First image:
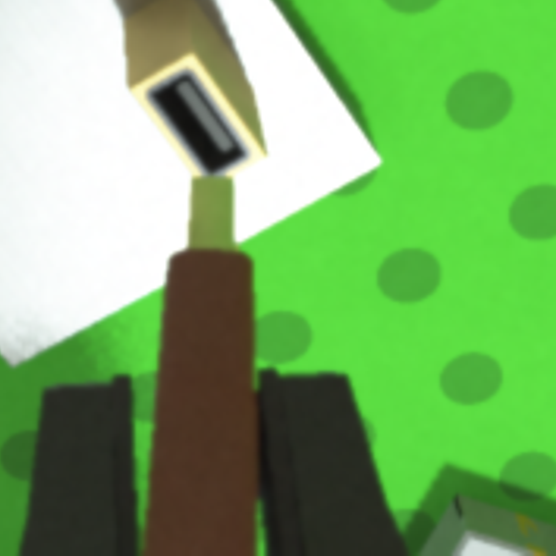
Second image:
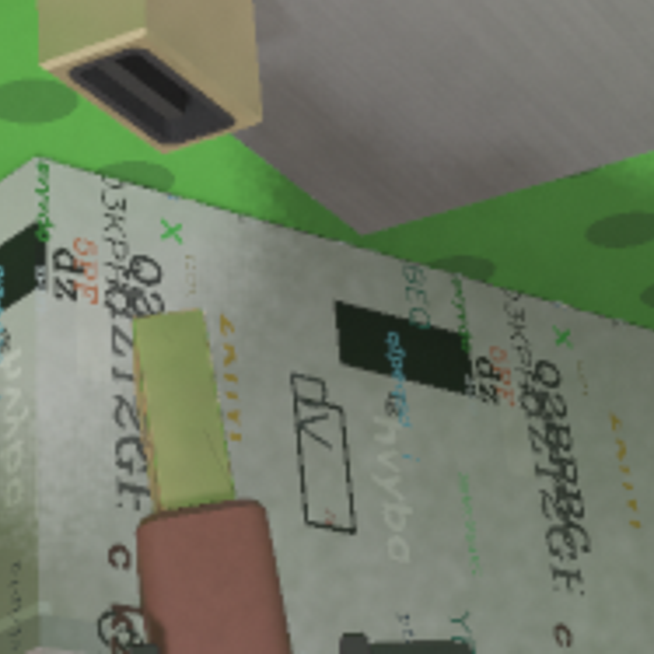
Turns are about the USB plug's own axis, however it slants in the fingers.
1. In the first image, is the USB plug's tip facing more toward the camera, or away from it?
away
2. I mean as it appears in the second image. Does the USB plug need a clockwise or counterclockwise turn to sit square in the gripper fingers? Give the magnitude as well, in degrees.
0°
